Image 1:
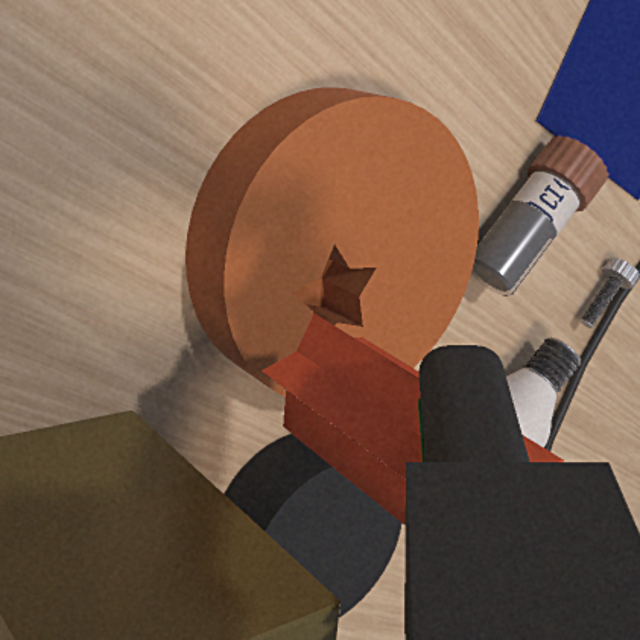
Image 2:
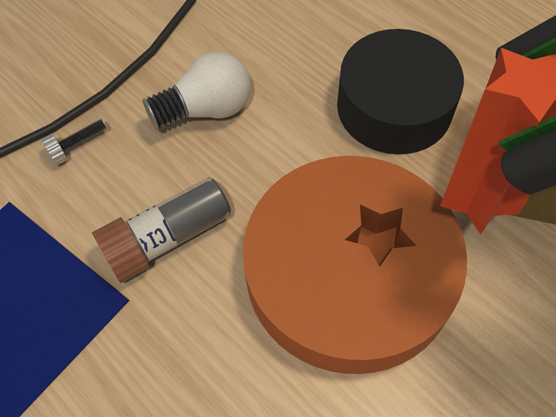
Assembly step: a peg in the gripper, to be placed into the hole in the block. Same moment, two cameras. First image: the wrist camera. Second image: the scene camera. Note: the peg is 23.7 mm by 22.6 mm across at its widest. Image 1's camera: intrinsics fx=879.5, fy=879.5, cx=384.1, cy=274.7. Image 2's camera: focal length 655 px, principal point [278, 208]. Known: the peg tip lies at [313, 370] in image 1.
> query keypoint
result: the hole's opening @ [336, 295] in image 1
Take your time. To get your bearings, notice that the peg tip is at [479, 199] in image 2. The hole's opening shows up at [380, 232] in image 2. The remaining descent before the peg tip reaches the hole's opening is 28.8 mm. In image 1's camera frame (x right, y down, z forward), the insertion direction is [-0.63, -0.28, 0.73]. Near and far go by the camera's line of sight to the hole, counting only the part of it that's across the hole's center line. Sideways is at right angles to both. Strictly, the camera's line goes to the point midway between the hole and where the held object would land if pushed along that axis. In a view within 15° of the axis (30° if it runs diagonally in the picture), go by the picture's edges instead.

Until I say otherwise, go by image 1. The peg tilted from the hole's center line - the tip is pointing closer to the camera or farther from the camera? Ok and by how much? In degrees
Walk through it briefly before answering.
Tip at [313, 370]
30 mm back along its center line: [413, 440]
If it were straight, that would be at [413, 432]
The difference has a component of 3.8 px farther from the camera
At about 3.79 px/mm, that's 3.8 / 3.79 = 1.0 mm
Its rear end leans asin(1.0 / 30) = 2° that way, so its tip points closer to the camera
Answer: Closer, 2°
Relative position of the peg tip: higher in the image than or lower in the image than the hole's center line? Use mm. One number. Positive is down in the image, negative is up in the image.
16.4
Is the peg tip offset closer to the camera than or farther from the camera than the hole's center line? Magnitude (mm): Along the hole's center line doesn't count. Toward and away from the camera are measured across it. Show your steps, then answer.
Image 1: tip at [313, 370], hole at [336, 295]
Image 2: tip at [479, 199], hole at [380, 232]
Let g be the gap along the axis, d the offset away from image 1's camera, and s the offset downward in image 1
s ≈ 16.4 mm
In image 1 it looks 2.6 mm out along the axis: 0.66 g + 0.75 d - 0.04 s = 2.6
In image 2 it looks 26.0 mm across the axis (right is positive): -0.89 d + 0.46 s = 26.0
Solving: g = 28.5 mm, d = -20.7 mm
Answer: Closer, 20.7 mm
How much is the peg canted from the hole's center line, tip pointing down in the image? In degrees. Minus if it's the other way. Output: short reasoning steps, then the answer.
Tip at [313, 370]
30 mm back along its center line: [413, 440]
If it were straight, that would be at [413, 432]
The difference has a component of 7.0 px down in the image
At about 5.88 px/mm, that's 7.0 / 5.88 = 1.2 mm
Its rear end leans asin(1.2 / 30) = 2° that way, so its tip points up in the image
Answer: -2
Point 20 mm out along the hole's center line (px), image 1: [389, 321]
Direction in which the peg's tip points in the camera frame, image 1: [-0.63, -0.32, 0.71]
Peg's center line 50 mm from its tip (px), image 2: [531, 89]
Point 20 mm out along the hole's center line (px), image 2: [388, 204]
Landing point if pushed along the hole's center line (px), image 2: [457, 239]
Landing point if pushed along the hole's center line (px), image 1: [239, 324]
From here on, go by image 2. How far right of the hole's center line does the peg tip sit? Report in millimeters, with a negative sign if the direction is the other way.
25.2
